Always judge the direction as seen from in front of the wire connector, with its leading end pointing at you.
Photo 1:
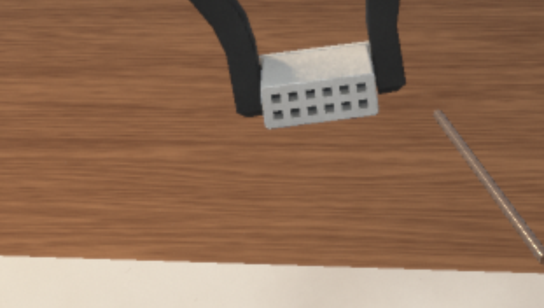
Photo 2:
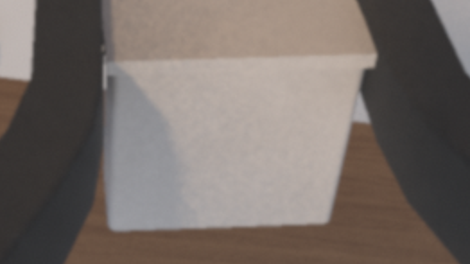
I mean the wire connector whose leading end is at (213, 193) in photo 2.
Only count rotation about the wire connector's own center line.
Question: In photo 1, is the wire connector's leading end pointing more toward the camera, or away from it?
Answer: Toward

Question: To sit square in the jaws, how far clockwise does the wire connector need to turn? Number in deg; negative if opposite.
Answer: -2
